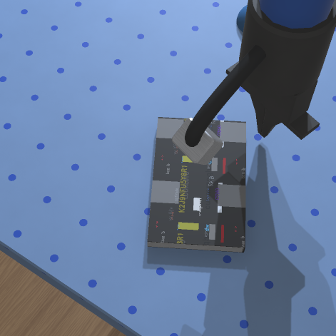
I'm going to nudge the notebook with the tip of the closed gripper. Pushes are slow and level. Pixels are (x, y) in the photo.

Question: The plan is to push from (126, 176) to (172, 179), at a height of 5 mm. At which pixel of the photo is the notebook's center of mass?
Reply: (198, 181)

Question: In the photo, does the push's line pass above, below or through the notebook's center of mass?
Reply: Through it

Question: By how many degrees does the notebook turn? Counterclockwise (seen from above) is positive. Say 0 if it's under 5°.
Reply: 0
